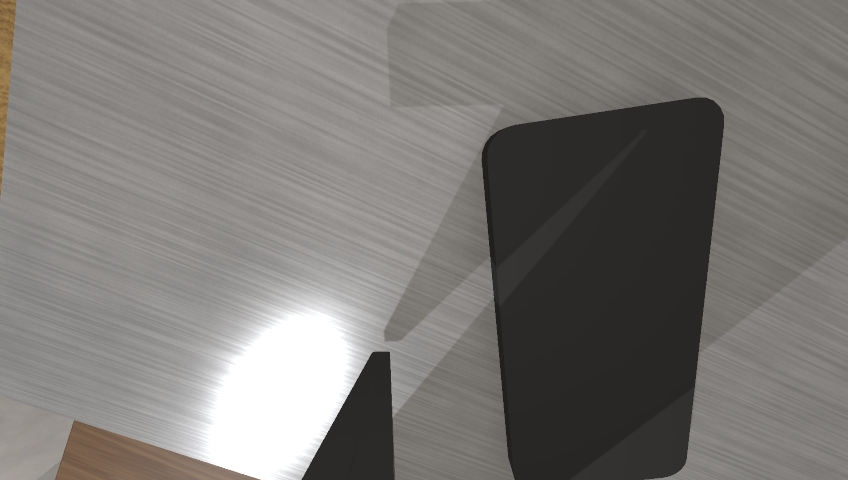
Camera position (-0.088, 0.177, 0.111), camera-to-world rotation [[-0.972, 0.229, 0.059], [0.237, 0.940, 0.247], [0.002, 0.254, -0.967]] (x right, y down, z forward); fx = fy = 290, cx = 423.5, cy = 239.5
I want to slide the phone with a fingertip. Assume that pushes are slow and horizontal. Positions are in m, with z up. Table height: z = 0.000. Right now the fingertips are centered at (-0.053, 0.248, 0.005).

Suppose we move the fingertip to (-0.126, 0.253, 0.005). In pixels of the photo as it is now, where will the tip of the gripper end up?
(558, 328)

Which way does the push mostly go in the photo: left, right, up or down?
right

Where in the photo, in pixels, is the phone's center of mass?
(594, 324)

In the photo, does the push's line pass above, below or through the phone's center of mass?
Through it

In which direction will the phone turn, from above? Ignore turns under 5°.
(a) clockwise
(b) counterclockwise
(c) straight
c
